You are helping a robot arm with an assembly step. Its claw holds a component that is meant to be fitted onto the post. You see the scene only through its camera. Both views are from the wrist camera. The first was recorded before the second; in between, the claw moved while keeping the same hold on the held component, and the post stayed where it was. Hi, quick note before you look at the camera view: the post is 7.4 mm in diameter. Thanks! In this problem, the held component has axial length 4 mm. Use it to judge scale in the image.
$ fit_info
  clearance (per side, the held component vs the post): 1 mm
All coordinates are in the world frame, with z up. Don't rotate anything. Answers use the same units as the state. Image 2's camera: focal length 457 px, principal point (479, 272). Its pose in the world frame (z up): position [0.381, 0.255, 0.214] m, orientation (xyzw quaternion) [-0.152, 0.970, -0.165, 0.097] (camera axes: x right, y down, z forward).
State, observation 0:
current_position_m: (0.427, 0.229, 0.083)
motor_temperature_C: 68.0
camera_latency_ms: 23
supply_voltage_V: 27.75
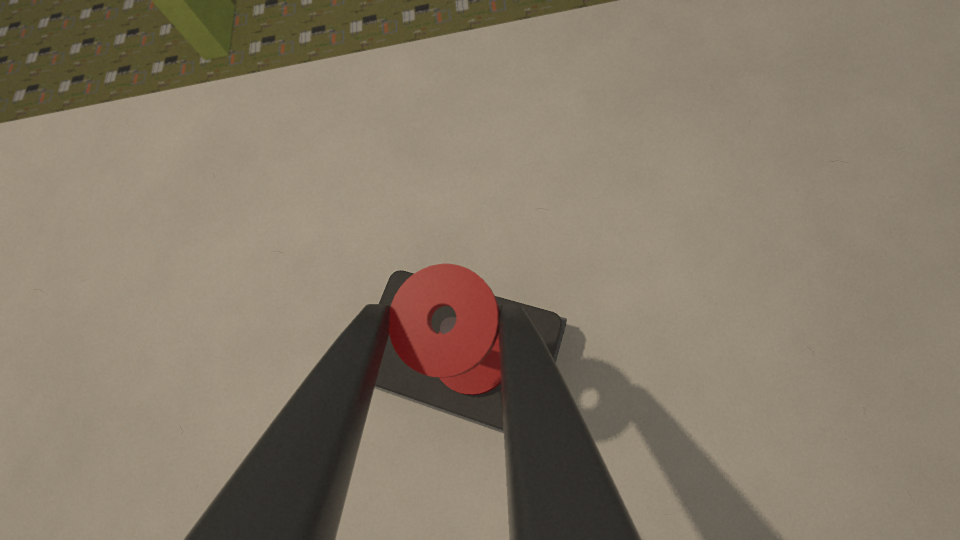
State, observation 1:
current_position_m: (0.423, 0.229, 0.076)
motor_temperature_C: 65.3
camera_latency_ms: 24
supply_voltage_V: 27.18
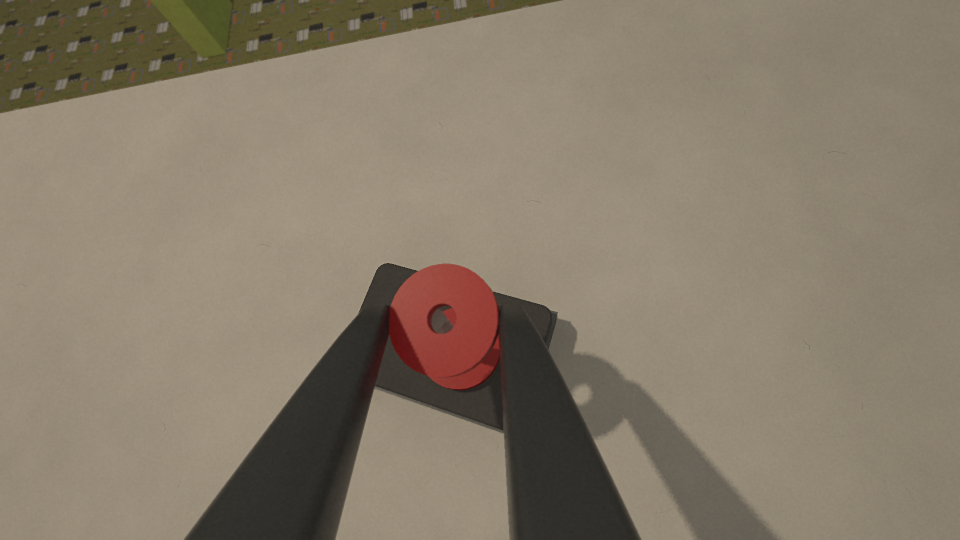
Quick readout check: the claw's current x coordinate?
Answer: 0.423 m
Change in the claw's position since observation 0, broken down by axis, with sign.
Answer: (-0.004, 0.000, -0.007)
